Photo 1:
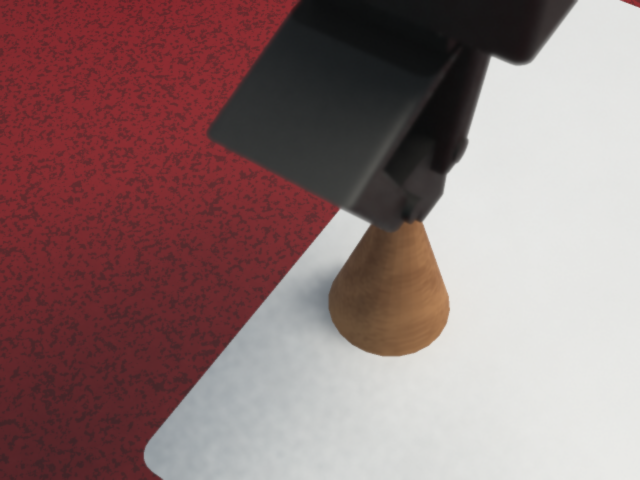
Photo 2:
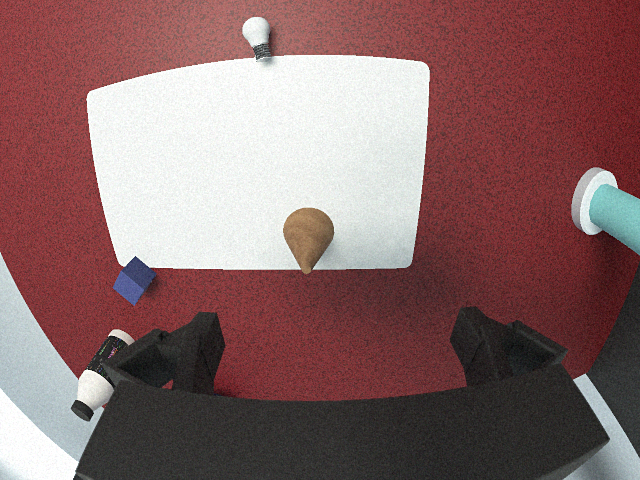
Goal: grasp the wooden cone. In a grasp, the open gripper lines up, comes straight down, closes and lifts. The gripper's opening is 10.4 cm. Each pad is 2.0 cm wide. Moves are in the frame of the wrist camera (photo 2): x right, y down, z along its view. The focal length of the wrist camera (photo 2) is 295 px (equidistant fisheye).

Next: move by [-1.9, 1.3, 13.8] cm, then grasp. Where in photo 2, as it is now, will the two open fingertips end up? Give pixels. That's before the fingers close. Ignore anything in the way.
[251, 298] and [367, 298]

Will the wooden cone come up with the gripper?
No.
